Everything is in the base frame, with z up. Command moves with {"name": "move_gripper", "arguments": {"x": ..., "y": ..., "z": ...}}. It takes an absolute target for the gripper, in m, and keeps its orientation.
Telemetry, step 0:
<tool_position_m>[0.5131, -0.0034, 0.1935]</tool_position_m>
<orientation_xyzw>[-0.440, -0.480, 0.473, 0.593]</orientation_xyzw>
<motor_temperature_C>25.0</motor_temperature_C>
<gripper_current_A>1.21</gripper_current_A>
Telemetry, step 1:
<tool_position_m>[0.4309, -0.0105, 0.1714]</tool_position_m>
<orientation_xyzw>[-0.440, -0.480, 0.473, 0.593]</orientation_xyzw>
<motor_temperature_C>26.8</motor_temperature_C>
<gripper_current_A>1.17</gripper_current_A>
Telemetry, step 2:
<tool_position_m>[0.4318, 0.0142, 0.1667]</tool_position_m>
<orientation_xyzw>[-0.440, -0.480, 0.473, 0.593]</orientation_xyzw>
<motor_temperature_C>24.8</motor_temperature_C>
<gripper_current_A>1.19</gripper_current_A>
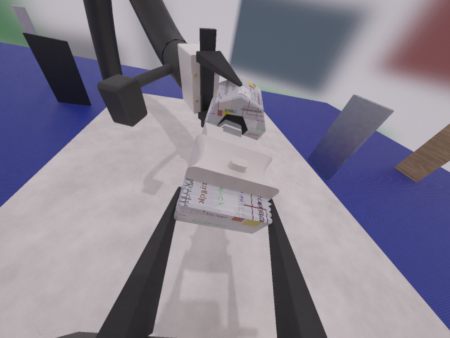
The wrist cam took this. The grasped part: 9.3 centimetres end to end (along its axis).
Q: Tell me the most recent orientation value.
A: [-0.440, -0.480, 0.473, 0.593]
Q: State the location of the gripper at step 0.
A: [0.5131, -0.0034, 0.1935]
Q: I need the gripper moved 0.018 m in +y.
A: {"name": "move_gripper", "arguments": {"x": 0.4318, "y": 0.0322, "z": 0.1667}}
